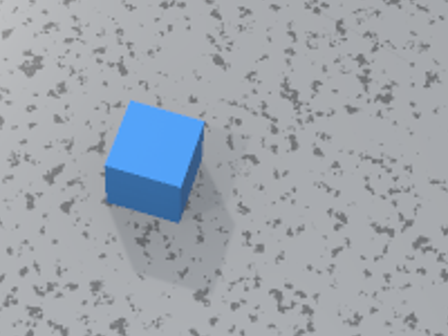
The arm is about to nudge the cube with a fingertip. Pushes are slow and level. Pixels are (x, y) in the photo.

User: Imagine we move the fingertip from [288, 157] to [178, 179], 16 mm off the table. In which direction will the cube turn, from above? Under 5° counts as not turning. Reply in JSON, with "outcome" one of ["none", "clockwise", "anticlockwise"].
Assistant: {"outcome": "clockwise"}

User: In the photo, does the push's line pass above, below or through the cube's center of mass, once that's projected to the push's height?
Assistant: Below it
